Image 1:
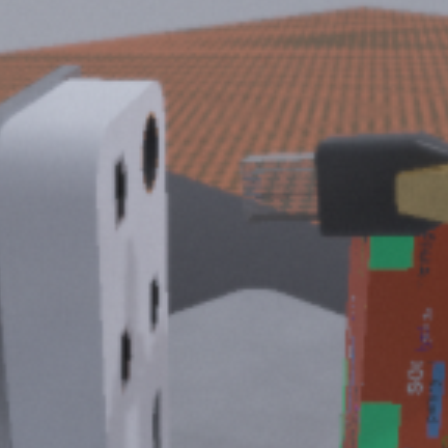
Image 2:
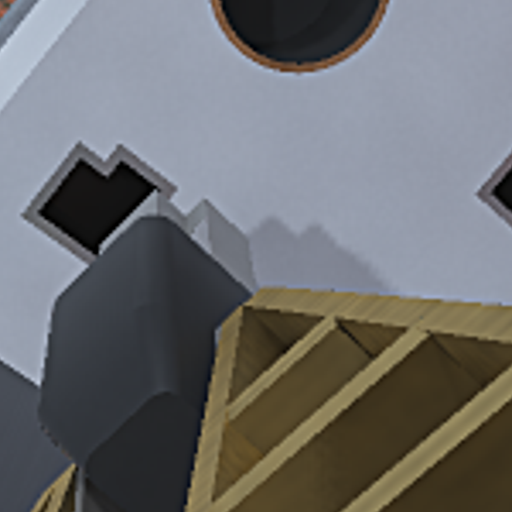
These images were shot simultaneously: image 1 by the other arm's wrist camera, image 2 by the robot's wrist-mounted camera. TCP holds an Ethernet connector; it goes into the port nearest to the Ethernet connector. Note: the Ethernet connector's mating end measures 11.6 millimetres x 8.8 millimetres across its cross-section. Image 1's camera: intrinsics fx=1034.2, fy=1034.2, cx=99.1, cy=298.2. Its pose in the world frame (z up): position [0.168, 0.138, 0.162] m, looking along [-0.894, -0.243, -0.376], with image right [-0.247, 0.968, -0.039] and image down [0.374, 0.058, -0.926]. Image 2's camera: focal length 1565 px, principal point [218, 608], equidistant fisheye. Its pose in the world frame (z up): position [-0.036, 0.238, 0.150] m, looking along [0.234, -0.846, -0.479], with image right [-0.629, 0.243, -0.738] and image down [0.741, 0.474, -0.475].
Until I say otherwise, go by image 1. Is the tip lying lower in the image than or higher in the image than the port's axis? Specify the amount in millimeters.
1 mm higher
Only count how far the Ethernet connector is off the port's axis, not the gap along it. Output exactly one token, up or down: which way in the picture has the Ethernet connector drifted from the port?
up
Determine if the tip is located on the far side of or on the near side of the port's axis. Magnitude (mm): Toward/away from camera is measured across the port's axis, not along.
3 mm to the far side
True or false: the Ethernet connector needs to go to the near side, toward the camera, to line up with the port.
True
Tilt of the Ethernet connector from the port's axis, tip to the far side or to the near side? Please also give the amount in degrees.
12.0° to the far side
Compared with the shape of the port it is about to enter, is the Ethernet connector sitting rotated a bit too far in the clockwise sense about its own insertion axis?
Yes
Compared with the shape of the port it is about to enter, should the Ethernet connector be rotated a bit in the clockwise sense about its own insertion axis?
No
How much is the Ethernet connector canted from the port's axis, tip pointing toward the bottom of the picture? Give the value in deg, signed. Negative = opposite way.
3.2
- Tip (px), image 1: [246, 188]
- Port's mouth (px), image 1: [119, 190]
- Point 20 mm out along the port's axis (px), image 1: [221, 194]
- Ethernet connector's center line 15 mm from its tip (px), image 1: [323, 186]
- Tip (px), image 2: [178, 262]
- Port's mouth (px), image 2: [105, 220]
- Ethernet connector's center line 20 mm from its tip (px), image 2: [183, 360]
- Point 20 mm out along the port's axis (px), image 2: [147, 278]
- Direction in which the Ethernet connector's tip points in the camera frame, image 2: [-0.04, -0.55, 0.84]
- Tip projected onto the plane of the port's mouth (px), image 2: [123, 192]
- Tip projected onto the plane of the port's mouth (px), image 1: [123, 184]
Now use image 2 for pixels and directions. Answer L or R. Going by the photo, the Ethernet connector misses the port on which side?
R
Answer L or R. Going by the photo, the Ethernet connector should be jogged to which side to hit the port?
L
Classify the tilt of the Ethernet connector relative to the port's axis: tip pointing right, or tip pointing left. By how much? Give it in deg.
11.8° right
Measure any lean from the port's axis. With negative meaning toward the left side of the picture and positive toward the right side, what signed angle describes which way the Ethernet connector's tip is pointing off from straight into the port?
+11.8°
